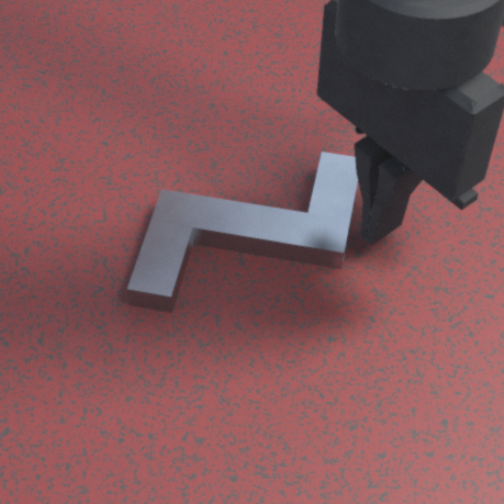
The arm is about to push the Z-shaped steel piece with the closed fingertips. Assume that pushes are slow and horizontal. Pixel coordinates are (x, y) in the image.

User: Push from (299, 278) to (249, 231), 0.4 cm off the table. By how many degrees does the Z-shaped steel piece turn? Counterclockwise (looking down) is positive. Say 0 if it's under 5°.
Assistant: 21
